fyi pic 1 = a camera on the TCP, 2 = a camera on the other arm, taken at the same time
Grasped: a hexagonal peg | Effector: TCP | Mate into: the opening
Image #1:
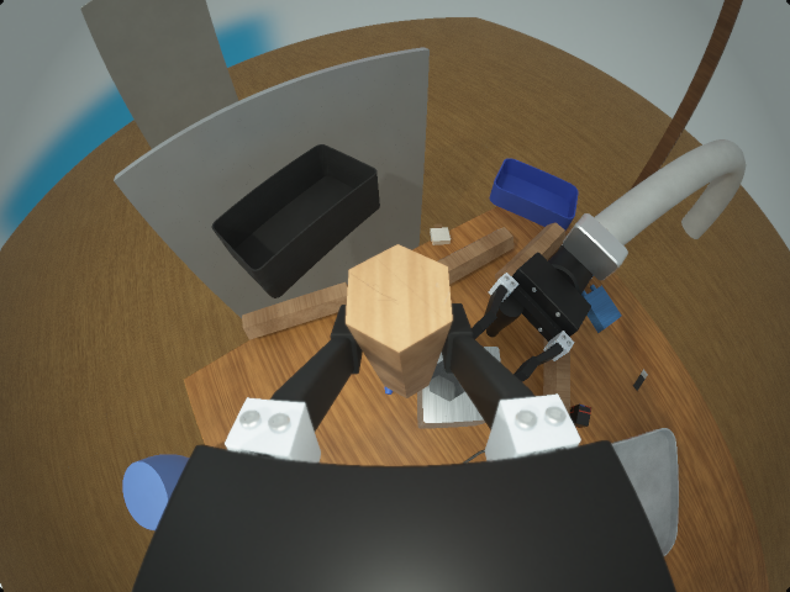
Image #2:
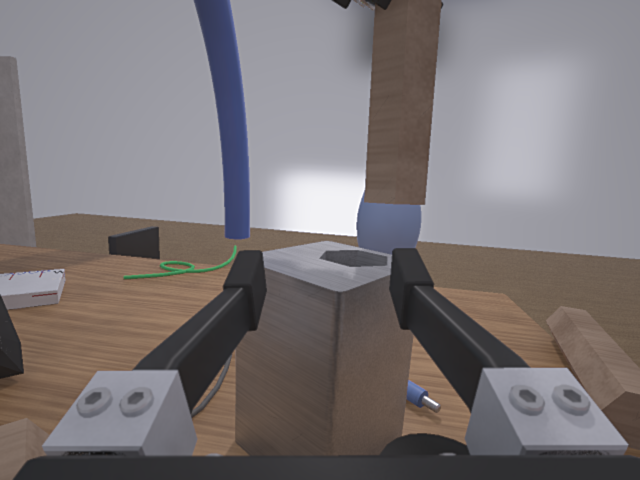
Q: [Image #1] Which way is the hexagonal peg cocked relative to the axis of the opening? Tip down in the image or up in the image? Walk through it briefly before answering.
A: Tip at [406, 373]
50 mm back along its center line: [404, 358]
If it were straight, that would be at [407, 354]
The difference has a component of 3.9 px down in the image
At about 1.66 px/mm, that's 3.9 / 1.66 = 2.3 mm
Its rear end leans asin(2.3 / 50) = 3° that way, so its tip points up in the image
So: up
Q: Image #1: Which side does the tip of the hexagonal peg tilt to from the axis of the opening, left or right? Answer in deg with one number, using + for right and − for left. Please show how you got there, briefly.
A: Tip at [406, 373]
50 mm back along its center line: [404, 358]
If it were straight, that would be at [407, 354]
The difference has a component of 2.5 px left
At about 1.74 px/mm, that's 2.5 / 1.74 = 1.4 mm
Its rear end leans asin(1.4 / 50) = 2° that way, so its tip points right
So: 2
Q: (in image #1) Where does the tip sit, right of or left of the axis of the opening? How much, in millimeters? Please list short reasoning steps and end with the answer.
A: Tip at [406, 373], opening at [448, 379]
Gap along the axis ≈ 25.8 mm
Pushed straight in, it lands at [406, 380]
Its miss has a component of 42.6 px left
Scale that way ≈ 1.23 px/mm
Offset = 42.6 / 1.23 = 34.6 mm
So: left, 34.6 mm
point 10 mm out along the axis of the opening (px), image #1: [450, 376]
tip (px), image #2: [393, 203]
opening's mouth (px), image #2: [354, 257]
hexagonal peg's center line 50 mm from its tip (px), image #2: [400, 109]
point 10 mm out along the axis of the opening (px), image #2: [356, 237]
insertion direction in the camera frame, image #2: [-0.06, 0.98, 0.19]
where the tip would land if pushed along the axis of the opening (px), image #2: [389, 248]
